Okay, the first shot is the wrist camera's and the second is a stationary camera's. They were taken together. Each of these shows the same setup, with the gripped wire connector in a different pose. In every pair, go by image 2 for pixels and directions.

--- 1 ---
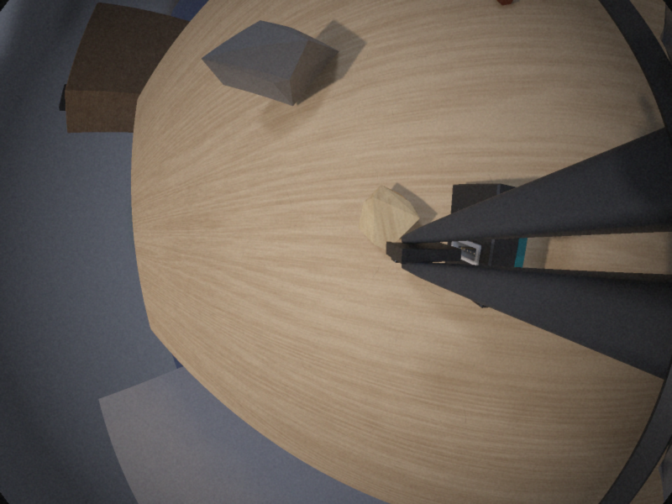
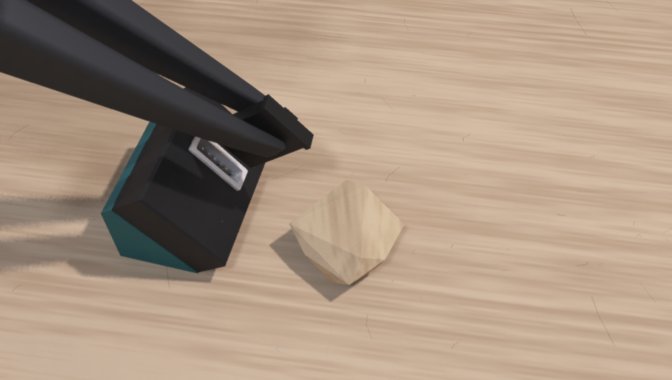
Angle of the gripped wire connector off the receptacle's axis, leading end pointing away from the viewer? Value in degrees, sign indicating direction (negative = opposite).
-2
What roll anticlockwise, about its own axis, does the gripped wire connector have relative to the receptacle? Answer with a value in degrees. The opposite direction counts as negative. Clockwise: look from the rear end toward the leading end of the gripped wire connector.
3
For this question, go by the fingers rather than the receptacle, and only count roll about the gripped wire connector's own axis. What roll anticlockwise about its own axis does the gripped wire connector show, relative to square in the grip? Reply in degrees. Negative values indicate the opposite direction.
-9
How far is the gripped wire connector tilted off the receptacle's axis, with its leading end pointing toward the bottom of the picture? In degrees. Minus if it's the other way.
2
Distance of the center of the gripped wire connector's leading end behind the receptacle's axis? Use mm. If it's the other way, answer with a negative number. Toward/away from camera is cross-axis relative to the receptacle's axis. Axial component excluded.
-2.2

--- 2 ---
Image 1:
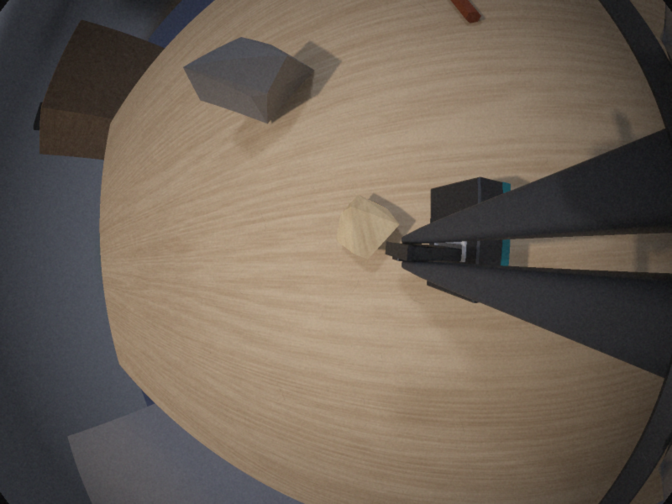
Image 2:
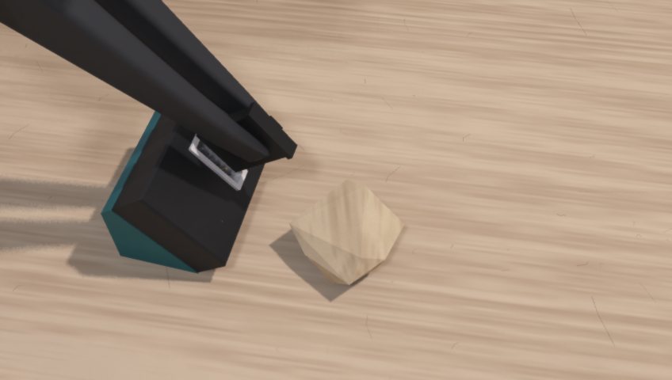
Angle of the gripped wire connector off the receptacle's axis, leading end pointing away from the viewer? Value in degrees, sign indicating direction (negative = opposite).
0
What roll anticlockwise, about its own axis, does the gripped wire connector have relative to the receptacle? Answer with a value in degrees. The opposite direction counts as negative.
-1
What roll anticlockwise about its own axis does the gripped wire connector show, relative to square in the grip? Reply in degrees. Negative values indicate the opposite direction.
-6
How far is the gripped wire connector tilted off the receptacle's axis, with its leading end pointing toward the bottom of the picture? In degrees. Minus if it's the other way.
-1
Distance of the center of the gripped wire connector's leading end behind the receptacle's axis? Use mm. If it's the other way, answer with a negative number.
-1.1

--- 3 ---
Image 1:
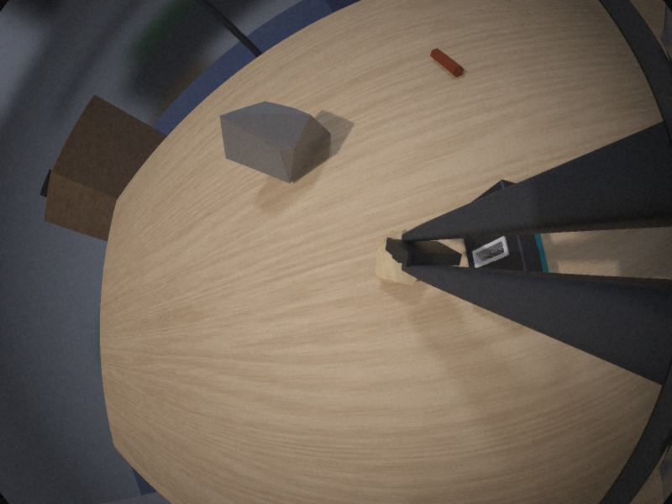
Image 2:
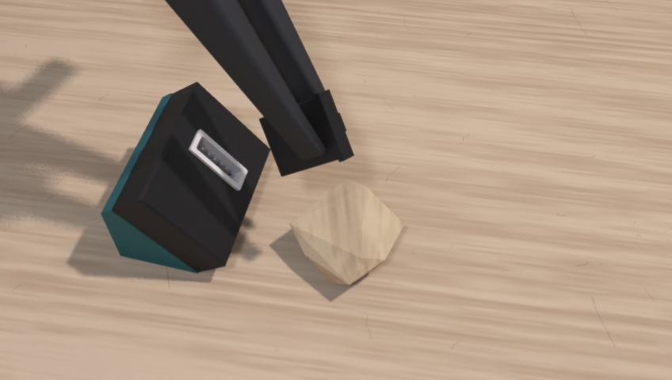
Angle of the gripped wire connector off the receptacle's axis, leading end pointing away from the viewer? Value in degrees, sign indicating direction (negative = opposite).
1
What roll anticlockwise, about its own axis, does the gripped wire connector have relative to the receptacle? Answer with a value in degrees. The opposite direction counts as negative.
-35
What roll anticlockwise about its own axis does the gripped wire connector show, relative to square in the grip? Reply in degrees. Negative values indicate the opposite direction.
-18
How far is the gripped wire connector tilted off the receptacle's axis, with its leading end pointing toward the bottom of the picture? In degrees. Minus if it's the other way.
-1
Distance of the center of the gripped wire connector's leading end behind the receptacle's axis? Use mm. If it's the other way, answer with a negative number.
0.8

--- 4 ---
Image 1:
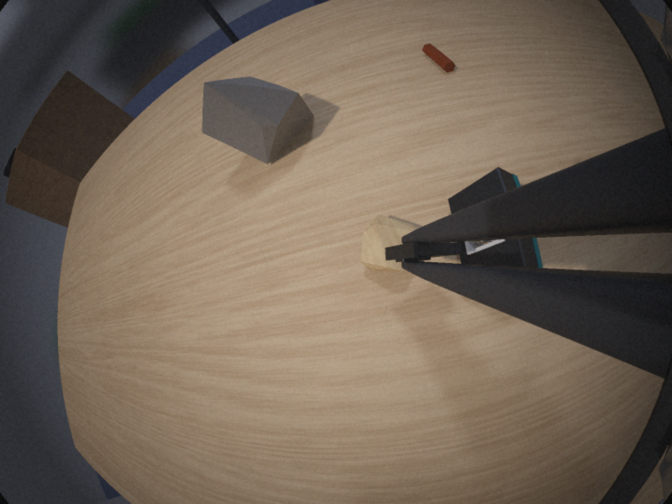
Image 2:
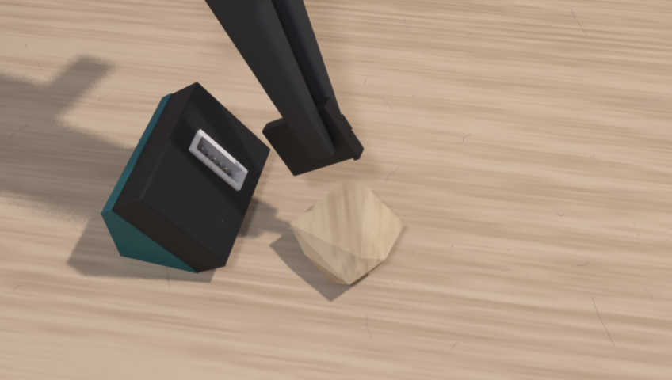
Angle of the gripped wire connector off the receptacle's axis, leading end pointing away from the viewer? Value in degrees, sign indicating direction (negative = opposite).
-5
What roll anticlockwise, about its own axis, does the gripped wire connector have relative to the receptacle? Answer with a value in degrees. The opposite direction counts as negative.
-11
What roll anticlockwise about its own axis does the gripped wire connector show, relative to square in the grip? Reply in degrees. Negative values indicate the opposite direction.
5
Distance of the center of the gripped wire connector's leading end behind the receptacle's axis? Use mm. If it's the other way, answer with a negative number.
8.7

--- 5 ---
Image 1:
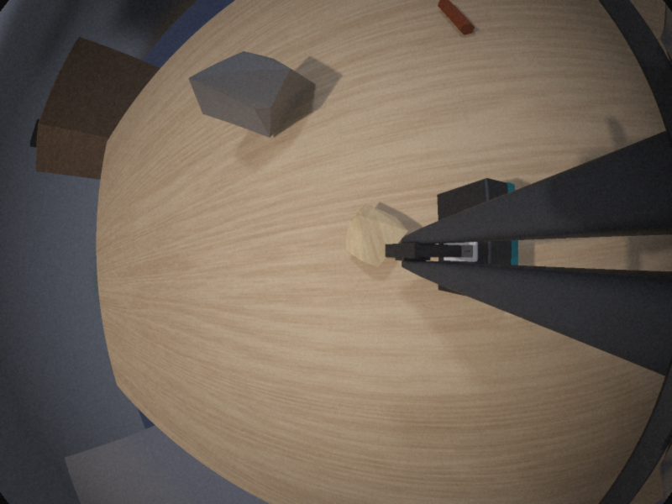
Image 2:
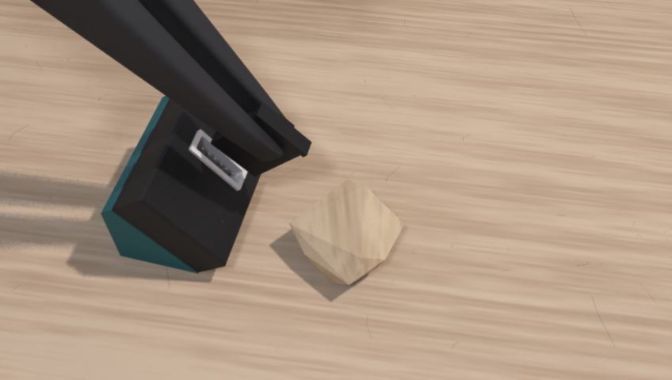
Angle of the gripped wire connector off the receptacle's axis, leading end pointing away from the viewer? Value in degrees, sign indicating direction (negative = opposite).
4
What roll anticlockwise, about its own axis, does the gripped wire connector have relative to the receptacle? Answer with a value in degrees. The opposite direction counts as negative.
0
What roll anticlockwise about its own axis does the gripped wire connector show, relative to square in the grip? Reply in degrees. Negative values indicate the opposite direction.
0
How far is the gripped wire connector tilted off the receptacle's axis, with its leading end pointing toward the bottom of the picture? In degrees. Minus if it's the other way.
5
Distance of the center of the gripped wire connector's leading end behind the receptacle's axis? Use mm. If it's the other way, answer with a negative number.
0.1

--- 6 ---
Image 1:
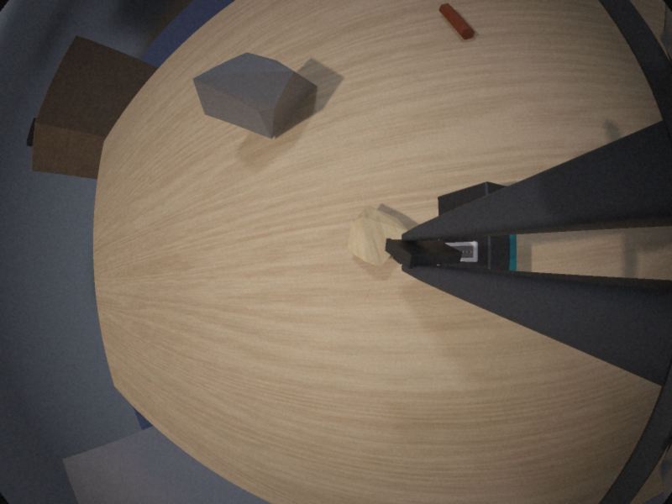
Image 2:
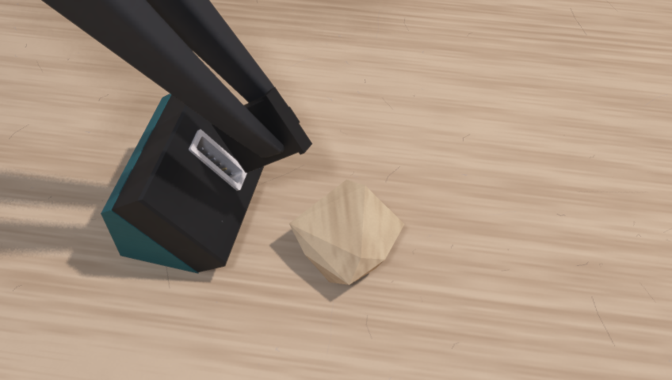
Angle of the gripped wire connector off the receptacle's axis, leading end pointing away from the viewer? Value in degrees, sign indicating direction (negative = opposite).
-1
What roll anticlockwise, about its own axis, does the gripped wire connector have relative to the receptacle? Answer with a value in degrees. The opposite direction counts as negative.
-19
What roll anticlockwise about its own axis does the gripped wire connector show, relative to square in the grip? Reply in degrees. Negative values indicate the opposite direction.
-19
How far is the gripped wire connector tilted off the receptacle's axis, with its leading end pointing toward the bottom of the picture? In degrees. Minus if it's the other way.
2
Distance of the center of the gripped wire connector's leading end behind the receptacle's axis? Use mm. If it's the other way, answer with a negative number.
-3.4
